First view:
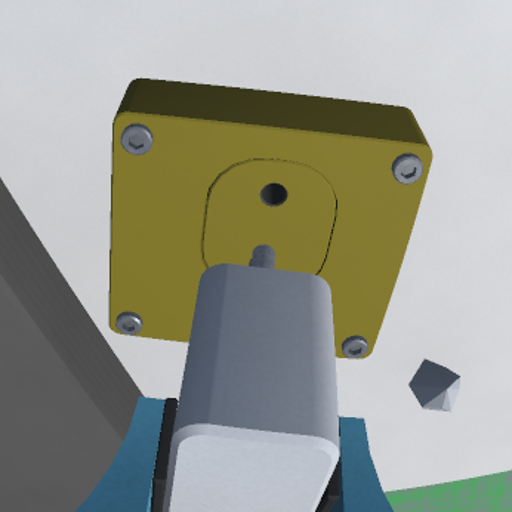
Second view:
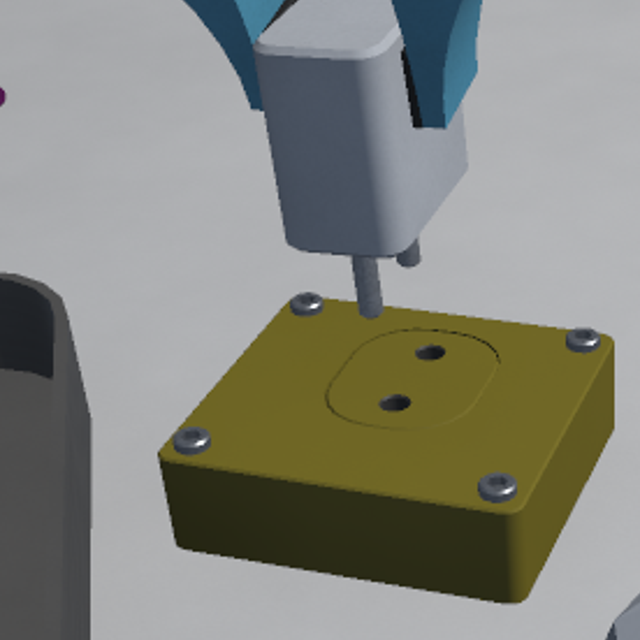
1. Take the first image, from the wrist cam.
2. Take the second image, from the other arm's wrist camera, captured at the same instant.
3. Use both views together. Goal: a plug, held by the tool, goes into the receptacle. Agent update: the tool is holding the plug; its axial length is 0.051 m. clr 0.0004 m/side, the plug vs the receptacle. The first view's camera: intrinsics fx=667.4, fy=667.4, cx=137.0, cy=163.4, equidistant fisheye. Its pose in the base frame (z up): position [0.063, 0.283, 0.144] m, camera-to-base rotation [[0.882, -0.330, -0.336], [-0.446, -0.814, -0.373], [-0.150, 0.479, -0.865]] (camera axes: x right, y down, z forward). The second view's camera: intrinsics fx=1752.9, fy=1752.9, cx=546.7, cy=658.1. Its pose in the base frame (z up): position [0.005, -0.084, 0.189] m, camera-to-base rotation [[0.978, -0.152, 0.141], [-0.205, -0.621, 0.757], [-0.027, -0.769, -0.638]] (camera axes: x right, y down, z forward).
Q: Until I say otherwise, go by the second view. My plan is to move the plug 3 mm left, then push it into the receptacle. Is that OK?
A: Not yet. That move goes the wrong way. Move the plug 3 mm right. Then guide it straight in.
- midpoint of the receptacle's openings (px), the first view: [267, 231]
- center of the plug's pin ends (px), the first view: [256, 289]
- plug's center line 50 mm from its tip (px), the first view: [240, 504]
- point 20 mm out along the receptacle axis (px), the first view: [268, 287]
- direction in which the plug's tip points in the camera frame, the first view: [0.18, -0.50, 0.85]
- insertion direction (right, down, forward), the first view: [0.15, -0.48, 0.86]
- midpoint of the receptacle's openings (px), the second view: [412, 377]
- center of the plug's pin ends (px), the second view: [390, 288]
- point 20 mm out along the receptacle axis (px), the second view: [404, 281]
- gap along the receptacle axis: 19 mm
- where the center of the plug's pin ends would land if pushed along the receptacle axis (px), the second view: [399, 379]
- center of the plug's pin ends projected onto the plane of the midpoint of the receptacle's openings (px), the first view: [257, 235]
